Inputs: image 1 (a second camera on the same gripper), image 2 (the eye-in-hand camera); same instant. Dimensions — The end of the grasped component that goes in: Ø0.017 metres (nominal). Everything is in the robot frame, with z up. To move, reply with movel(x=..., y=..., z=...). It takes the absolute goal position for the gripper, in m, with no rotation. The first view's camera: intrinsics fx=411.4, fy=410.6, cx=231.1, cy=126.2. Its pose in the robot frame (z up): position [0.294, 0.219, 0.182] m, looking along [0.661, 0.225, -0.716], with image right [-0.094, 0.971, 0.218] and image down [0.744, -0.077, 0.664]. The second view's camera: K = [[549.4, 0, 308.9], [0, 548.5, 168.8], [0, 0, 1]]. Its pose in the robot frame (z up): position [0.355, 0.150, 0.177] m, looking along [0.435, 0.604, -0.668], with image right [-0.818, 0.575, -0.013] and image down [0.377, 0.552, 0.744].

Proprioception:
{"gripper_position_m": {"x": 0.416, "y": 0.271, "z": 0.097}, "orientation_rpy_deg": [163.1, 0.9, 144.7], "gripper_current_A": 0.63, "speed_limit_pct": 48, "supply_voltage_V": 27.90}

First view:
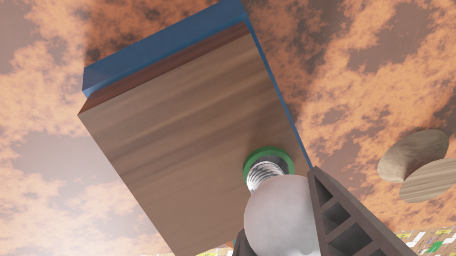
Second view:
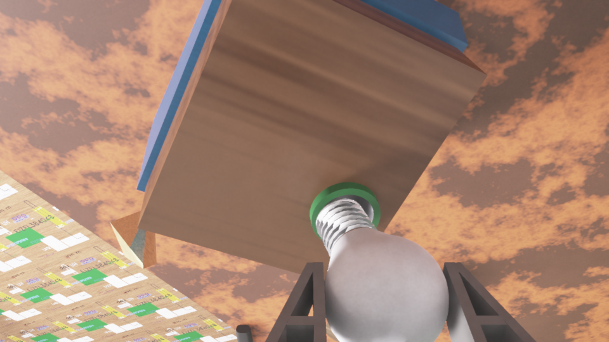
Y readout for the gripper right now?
0.271 m

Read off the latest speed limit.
48%

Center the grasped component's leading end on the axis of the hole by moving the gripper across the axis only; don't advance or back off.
movel(x=0.414, y=0.273, z=0.097)
